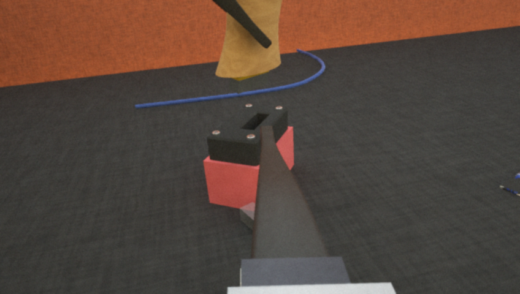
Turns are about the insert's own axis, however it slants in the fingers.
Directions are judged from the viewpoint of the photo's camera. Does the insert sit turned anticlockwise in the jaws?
yes
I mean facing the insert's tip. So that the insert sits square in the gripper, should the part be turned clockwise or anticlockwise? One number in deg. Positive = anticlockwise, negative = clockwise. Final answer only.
29
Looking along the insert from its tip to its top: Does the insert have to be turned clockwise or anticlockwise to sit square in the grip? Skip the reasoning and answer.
anticlockwise
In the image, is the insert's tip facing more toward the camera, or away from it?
away
